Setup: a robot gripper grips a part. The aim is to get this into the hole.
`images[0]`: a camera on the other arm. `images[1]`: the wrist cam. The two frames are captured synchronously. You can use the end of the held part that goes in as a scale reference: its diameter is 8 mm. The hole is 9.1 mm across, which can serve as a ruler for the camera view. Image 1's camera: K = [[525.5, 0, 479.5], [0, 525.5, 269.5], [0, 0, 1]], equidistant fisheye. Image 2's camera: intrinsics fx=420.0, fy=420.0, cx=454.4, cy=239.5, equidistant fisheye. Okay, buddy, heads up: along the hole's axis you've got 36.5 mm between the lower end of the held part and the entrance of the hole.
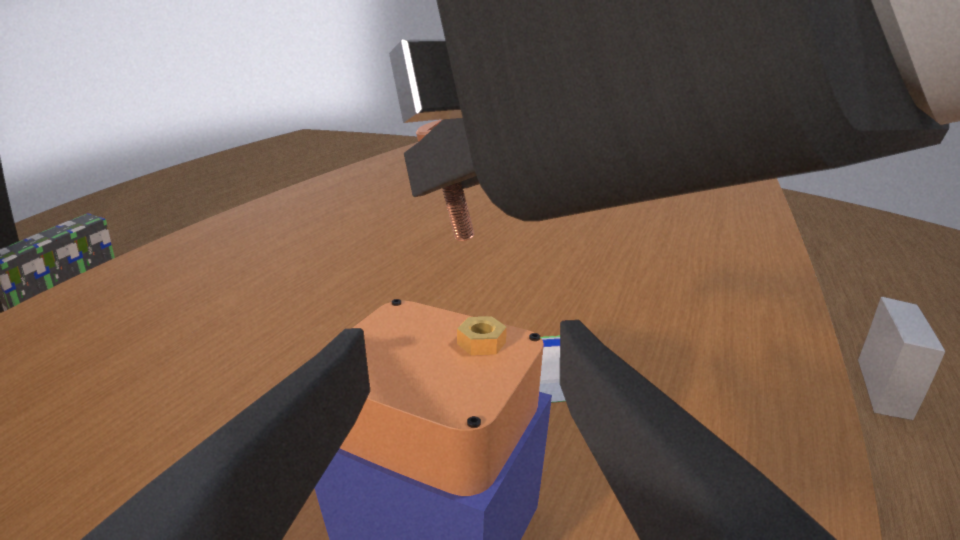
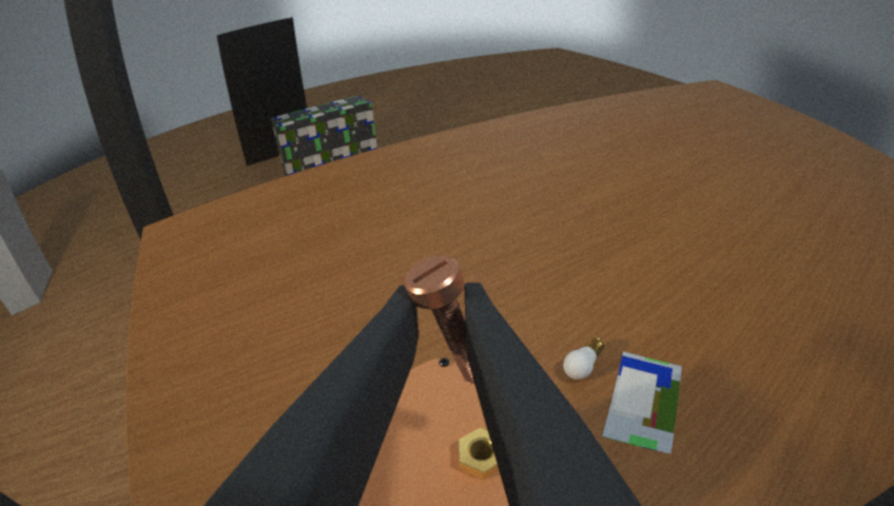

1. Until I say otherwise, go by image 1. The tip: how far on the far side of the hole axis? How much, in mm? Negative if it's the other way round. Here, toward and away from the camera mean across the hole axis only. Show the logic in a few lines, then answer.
Image 1: tip at (464, 236), hole at (481, 326)
Image 2: tip at (474, 375), hole at (481, 448)
Let g be the gap along the axis, d the offset away from image 1's camera, and s the offset to the right in image 1
s ≈ -7.2 mm
In image 1 it looks 34.8 mm out along the axis: 0.86 g + 0.51 d + 0.01 s = 34.8
In image 2 it looks 24.5 mm out along the axis: 0.44 g + 0.78 d - 0.44 s = 24.5
Solving: g = 36.6 mm, d = 6.7 mm
Answer: 6.7
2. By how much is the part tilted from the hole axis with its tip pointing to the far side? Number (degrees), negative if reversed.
6
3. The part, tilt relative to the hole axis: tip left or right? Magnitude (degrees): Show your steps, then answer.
Tip at (464, 236)
30 mm back along its center line: (446, 165)
If it were straight, that would be at (465, 160)
The difference has a component of 18.7 px left
At about 2.73 px/mm, that's 18.7 / 2.73 = 6.8 mm
Its back end leans asin(6.8 / 30) = 13° that way, so its tip points right
Answer: Right, 13°
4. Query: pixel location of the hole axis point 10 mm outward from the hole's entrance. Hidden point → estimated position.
(482, 305)
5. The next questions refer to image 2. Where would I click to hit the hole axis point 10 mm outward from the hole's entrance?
(482, 437)
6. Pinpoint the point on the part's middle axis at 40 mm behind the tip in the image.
(436, 287)
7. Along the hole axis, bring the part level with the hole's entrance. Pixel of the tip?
(474, 427)
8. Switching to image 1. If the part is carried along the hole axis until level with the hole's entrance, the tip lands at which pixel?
(464, 318)
